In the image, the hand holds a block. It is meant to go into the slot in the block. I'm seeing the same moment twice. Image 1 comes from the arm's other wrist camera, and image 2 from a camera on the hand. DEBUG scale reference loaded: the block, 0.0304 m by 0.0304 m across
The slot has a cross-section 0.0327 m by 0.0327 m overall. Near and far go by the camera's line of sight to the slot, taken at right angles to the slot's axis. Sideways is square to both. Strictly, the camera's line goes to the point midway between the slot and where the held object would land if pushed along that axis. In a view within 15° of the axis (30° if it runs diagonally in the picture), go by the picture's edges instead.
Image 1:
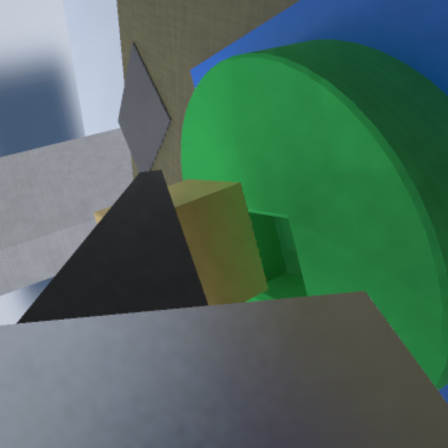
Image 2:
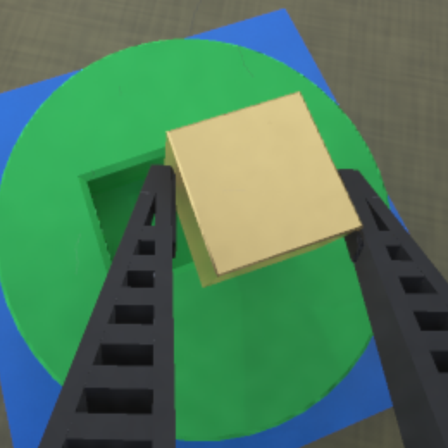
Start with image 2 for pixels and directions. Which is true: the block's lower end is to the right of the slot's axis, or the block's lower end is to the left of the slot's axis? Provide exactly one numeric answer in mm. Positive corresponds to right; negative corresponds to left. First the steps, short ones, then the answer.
Leading end at (237, 210), slot at (155, 212)
Gap along the axis ≈ 17.2 mm
Pushed straight in, it lands at (228, 224)
Its miss has a component of 73.0 px right
Scale that way ≈ 3.43 px/mm
Offset = 73.0 / 3.43 = 21.3 mm
Final answer: 21.3
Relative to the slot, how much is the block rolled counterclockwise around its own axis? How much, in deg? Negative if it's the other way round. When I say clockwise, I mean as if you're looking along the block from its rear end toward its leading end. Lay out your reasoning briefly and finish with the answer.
Across its leading end, its midline runs from (217, 158) to (259, 266)
Matched to the slot, that would run from (216, 158) to (260, 265)
So it's rolled about 2° clockwise
Final answer: -2
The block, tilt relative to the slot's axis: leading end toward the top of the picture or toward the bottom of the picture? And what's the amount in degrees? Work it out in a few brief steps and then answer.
Leading end at (237, 210)
30 mm back along its center line: (258, 182)
If it were straight, that would be at (259, 176)
The difference has a component of 5.7 px toward the bottom of the picture
At about 4.66 px/mm, that's 5.7 / 4.66 = 1.2 mm
Its rear end leans asin(1.2 / 30) = 2° that way, so its leading end points toward the top of the picture
Final answer: 2° up
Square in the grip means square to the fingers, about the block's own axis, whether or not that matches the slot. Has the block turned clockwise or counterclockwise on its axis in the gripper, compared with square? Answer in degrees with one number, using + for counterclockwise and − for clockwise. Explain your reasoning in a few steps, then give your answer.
Across its leading end, its midline runs from (217, 158) to (259, 266)
Square in the fingers, that would run from (235, 155) to (240, 269)
So it's rolled about 19° counterclockwise
Final answer: 19
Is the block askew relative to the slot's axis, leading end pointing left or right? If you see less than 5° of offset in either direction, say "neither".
neither
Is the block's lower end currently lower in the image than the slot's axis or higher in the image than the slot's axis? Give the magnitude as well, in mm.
3.2 mm lower
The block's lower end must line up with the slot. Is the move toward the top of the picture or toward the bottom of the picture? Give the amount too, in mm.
3.2 mm up
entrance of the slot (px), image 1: (264, 259)
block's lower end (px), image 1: (224, 227)
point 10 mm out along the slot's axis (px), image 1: (240, 270)
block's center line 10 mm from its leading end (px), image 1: (196, 239)
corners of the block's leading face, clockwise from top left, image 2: (166, 174), (268, 142), (313, 248), (203, 285)
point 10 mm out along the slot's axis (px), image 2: (155, 204)
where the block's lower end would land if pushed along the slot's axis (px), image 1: (269, 210)
